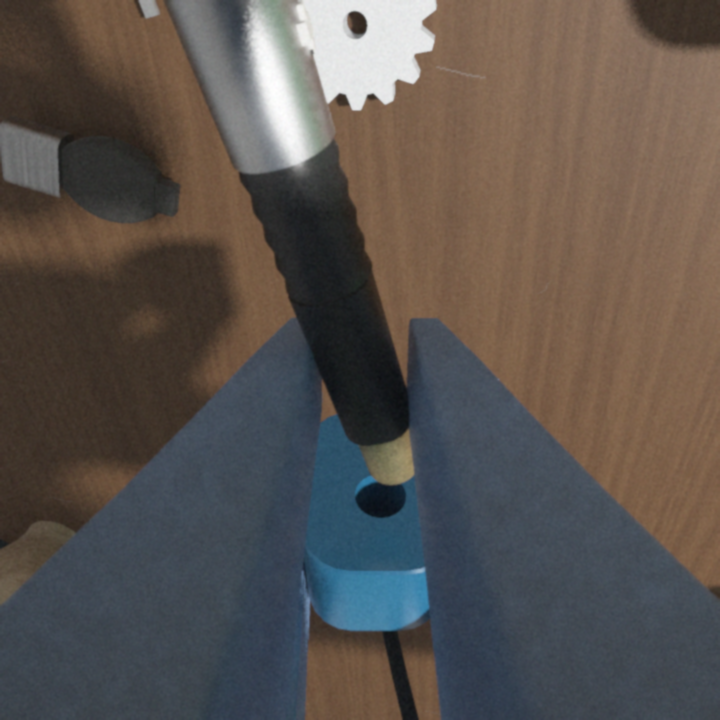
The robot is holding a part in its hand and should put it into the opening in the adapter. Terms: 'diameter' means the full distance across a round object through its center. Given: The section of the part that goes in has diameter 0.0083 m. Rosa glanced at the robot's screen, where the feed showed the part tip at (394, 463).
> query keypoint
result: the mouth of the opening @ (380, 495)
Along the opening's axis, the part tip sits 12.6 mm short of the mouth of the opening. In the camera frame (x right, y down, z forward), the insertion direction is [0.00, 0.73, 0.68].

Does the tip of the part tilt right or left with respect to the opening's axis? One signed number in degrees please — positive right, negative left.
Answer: +14
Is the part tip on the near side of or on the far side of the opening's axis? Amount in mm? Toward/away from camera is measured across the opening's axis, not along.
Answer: 2.6 mm to the near side
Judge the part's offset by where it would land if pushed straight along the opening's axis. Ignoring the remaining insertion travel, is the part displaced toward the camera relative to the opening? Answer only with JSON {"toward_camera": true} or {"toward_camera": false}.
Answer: {"toward_camera": true}
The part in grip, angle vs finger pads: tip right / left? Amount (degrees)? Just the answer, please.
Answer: 14° right
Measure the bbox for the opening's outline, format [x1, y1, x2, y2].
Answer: [354, 474, 406, 517]
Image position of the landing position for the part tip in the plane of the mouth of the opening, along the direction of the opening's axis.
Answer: (391, 509)
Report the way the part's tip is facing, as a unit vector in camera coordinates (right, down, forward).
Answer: [0.25, 0.71, 0.65]
